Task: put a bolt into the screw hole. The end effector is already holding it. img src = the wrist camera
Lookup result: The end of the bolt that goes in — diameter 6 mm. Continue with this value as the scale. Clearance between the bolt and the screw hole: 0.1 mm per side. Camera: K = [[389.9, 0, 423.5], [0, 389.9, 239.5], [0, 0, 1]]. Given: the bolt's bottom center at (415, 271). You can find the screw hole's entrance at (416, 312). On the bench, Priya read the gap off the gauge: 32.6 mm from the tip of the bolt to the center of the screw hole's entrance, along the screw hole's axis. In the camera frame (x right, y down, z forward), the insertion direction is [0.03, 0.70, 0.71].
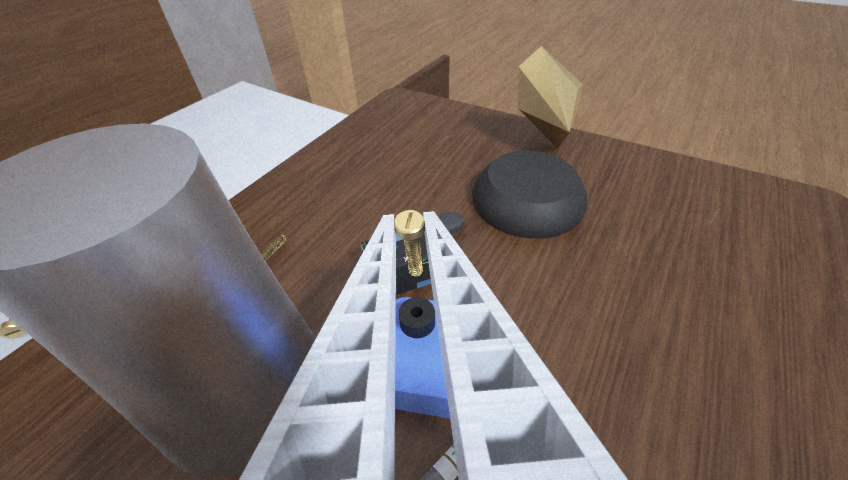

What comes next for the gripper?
Swing the bolt's upper end 2 deg right and 6 deg farther from the camera, pivoting on its bottom. Shift the bolt 1.1 mm left and 1.1 mm farther from the camera. Then slide it straight in.
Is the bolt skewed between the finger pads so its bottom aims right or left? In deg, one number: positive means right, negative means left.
2
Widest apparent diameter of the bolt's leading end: 14 px
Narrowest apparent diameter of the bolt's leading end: 11 px
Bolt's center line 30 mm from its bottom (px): (409, 225)
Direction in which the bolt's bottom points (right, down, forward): [0.06, 0.62, 0.78]
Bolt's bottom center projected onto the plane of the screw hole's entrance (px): (419, 313)
